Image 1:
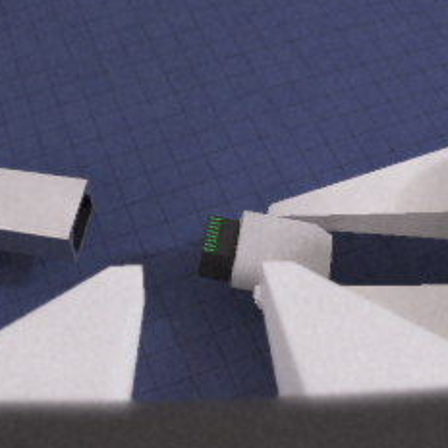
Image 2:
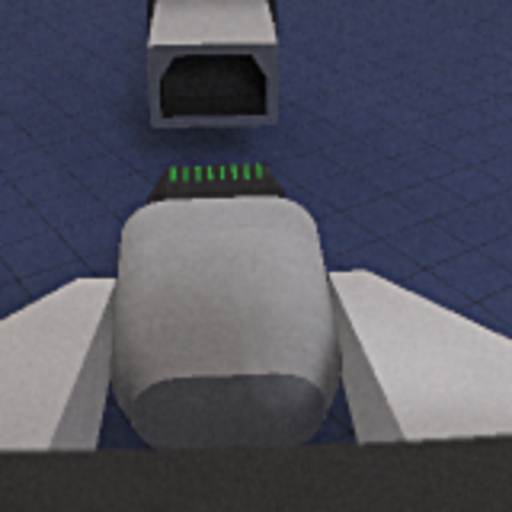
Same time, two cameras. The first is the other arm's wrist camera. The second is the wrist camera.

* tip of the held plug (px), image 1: (204, 242)
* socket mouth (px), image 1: (81, 221)
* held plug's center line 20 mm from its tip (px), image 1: (263, 253)
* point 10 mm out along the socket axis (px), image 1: (110, 225)
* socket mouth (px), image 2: (213, 85)
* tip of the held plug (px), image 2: (216, 200)
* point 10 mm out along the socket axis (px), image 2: (214, 106)
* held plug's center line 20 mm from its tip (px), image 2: (221, 288)
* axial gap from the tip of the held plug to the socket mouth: 42 mm
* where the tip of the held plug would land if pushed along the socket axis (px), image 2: (213, 92)
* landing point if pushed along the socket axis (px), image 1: (82, 223)
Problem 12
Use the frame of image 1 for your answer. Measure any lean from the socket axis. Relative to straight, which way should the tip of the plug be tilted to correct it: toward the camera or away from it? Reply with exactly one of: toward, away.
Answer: away
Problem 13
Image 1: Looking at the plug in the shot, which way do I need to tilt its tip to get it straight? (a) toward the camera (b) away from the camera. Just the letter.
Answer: b
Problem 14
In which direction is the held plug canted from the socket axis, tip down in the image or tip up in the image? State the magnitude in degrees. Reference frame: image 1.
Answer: 2 deg up
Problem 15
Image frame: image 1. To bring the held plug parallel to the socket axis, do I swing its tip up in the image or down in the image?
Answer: down
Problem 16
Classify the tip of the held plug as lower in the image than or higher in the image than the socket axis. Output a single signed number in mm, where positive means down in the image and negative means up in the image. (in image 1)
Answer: 1
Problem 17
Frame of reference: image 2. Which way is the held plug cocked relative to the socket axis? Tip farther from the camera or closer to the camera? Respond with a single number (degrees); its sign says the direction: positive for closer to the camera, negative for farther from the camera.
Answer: 5
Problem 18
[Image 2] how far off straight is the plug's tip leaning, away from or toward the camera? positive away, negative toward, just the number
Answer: -5°
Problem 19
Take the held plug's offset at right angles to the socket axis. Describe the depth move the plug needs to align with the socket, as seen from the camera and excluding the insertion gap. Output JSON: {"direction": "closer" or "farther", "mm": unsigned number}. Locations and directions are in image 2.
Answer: {"direction": "closer", "mm": 1}
